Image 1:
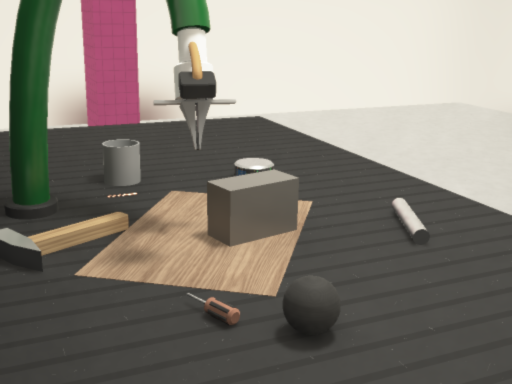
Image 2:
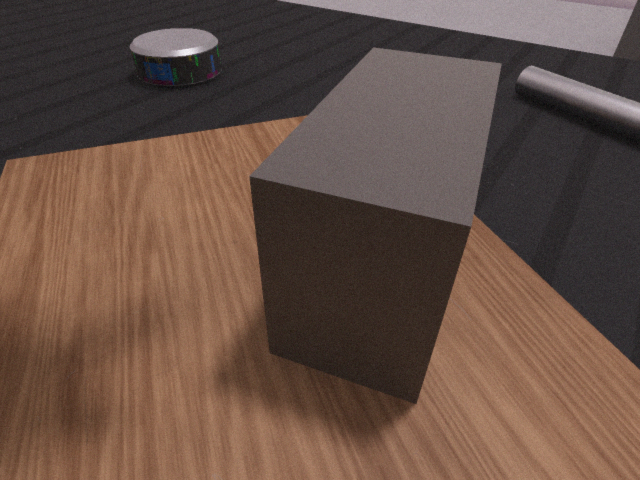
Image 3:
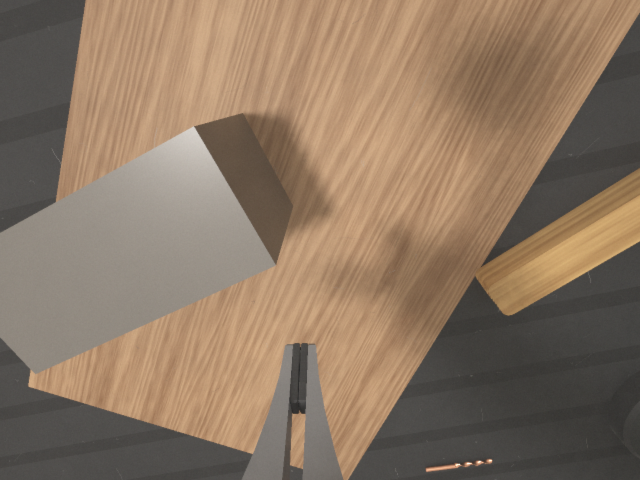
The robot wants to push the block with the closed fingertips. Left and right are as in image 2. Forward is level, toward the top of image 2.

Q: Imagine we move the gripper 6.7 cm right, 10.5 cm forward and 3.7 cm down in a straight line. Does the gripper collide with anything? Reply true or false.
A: false
